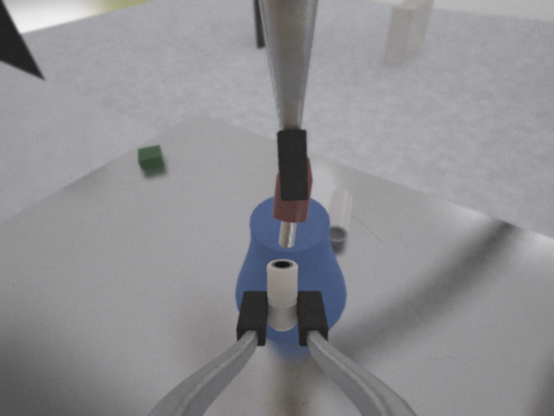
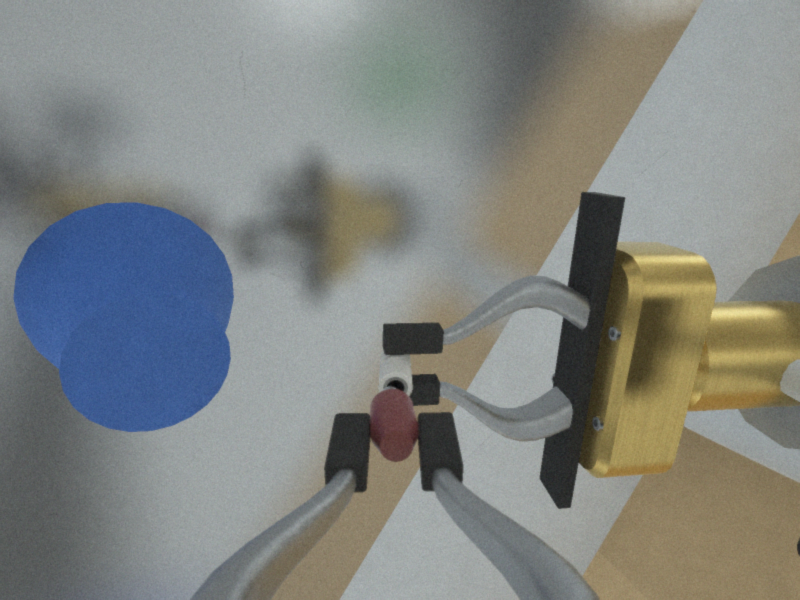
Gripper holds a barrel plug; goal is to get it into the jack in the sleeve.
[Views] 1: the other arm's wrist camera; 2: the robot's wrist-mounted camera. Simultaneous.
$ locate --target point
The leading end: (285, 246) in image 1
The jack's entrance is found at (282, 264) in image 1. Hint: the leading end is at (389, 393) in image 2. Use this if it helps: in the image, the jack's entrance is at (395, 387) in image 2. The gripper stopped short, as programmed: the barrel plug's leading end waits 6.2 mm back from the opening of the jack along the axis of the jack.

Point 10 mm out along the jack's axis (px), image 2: (395, 404)
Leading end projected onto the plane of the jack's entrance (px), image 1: (285, 262)
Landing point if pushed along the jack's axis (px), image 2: (389, 384)
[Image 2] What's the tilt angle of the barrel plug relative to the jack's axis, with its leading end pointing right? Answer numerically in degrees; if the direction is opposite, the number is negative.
-4
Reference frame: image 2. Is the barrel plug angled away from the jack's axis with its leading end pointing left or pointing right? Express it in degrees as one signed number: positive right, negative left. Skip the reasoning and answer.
-4
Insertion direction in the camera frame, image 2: [-0.03, -0.31, 0.95]
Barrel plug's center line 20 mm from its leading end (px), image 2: (393, 423)
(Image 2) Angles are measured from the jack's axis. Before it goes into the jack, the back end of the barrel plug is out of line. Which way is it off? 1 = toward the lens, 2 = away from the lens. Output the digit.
1
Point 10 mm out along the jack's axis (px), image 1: (282, 237)
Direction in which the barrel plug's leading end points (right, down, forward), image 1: [-0.12, 0.95, 0.28]
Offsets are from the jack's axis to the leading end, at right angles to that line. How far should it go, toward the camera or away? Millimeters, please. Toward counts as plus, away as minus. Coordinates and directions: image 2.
-1.3 mm
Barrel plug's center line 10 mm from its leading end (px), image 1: (289, 219)
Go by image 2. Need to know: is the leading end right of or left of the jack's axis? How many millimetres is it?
1.9 mm left
